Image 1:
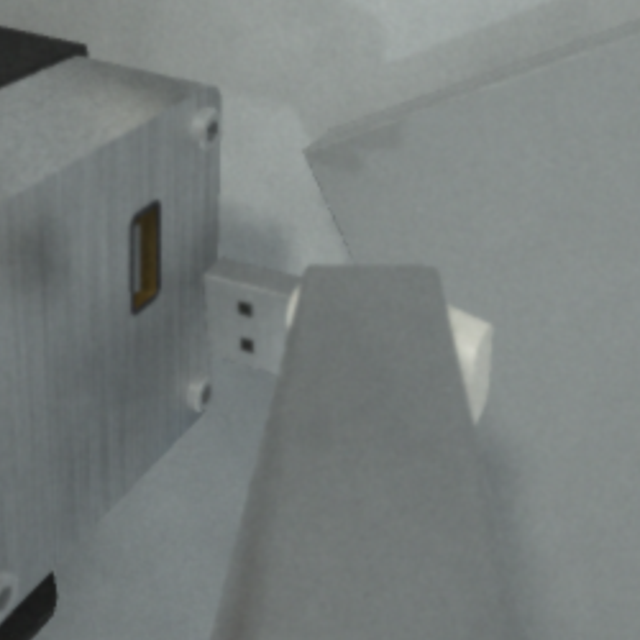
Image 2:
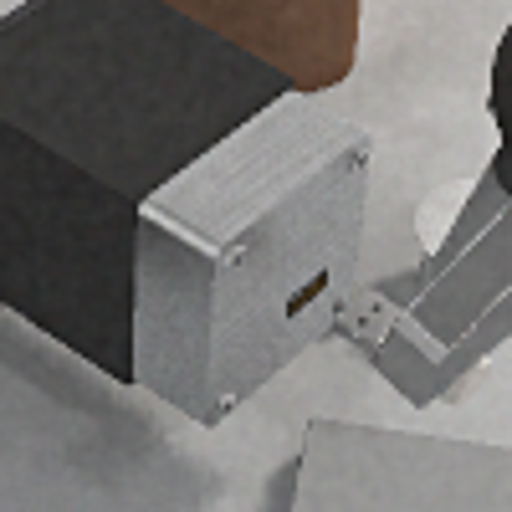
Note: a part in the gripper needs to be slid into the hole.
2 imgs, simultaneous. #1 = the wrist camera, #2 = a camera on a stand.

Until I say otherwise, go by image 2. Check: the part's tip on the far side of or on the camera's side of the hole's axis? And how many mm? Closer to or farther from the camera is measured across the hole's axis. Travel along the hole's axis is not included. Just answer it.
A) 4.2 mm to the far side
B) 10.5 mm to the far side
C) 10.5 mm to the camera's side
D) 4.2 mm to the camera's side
D
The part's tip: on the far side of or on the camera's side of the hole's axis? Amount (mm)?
Camera's side, 4.2 mm
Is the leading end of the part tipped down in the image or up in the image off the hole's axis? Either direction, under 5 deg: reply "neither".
neither
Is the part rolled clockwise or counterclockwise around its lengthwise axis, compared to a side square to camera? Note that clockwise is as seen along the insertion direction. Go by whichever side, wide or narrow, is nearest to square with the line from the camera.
Clockwise
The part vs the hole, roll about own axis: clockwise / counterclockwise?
Counterclockwise
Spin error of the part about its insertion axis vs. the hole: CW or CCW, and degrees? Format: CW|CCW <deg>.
CCW 6
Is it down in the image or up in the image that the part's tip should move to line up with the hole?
Down
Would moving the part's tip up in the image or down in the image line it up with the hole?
Down
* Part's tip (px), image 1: (213, 306)
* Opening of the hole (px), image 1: (145, 258)
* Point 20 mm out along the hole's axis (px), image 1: (284, 297)
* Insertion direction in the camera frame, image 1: [-0.92, -0.21, 0.34]
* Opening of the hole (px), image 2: (307, 293)
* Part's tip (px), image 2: (349, 309)
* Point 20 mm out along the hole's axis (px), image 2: (376, 337)
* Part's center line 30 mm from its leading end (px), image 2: (459, 374)
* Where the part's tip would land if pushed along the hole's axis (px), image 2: (305, 281)
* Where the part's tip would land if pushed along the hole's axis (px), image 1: (125, 280)
